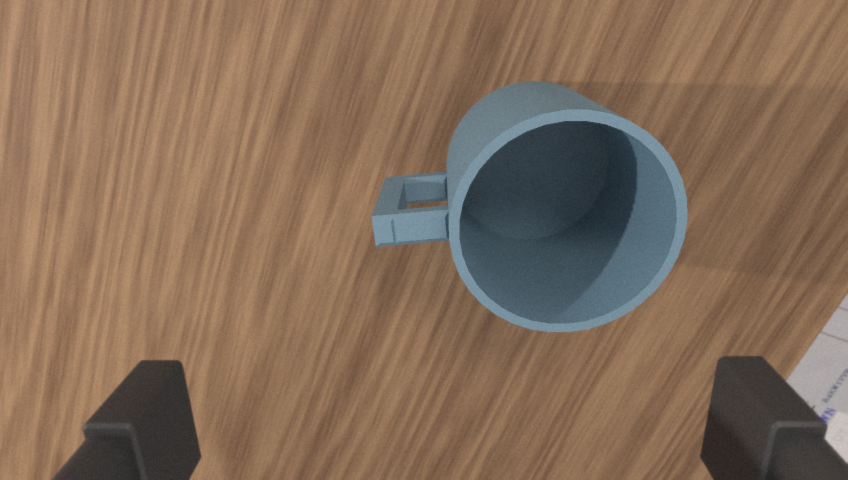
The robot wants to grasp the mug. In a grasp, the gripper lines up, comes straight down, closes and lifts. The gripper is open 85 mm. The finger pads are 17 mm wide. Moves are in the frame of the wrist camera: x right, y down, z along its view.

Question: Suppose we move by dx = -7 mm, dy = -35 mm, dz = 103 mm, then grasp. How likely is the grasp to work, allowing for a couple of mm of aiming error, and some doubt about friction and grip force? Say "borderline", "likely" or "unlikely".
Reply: borderline

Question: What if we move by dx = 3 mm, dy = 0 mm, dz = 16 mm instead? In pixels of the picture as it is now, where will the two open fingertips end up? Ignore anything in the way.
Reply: (242, 385) and (680, 383)

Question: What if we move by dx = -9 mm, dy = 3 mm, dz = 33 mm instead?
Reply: (214, 380) and (593, 378)

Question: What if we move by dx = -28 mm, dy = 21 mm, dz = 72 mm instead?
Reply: (197, 409) and (488, 409)

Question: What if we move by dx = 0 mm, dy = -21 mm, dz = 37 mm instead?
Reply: (256, 271) and (627, 267)

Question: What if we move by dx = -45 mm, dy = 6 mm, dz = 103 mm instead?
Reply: (181, 340) and (426, 338)

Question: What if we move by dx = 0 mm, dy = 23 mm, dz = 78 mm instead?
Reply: (296, 411) and (579, 410)
